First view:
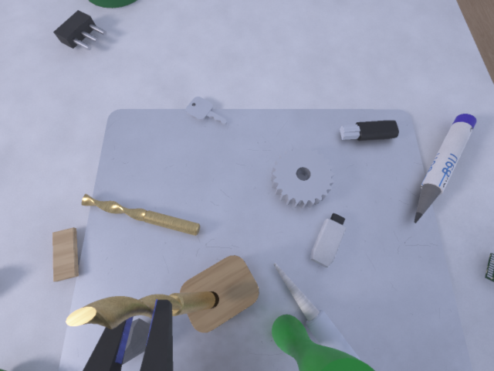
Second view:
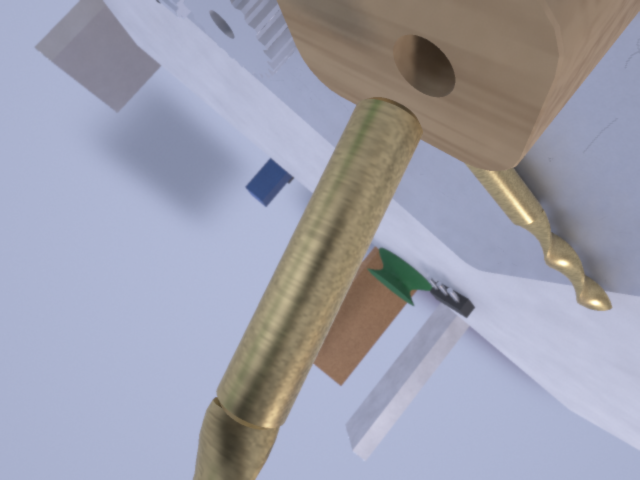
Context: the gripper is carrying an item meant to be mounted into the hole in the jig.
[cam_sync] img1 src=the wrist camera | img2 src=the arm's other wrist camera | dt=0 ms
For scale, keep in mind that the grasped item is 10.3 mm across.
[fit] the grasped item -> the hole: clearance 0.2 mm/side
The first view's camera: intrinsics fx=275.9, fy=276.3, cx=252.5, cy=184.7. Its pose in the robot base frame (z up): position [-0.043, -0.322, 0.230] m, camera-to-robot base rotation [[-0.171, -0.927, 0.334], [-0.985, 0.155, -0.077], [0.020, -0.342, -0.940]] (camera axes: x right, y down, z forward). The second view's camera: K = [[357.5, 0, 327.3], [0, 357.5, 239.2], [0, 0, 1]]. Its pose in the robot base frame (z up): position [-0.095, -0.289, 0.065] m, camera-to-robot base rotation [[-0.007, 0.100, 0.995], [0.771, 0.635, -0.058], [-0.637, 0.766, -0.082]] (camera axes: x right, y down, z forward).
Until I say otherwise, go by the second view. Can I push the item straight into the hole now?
Not yet. Tilt the item's tail end 14 deg left, pivoting on its leading end. Move the item 1 mm left. Then guide it straight in.
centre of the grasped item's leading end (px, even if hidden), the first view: [208, 300]
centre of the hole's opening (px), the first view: [211, 299]
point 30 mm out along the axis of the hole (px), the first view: [204, 302]
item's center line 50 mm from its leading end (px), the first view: [168, 305]
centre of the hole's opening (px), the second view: [423, 68]
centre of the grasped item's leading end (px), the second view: [391, 114]
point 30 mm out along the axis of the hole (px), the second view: [287, 228]
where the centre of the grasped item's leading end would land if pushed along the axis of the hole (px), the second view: [427, 73]
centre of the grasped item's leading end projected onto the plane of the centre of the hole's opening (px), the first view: [209, 299]
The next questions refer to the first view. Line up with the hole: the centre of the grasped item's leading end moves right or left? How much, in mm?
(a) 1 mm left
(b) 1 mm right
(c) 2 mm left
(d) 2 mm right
b
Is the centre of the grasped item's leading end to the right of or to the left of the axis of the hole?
left
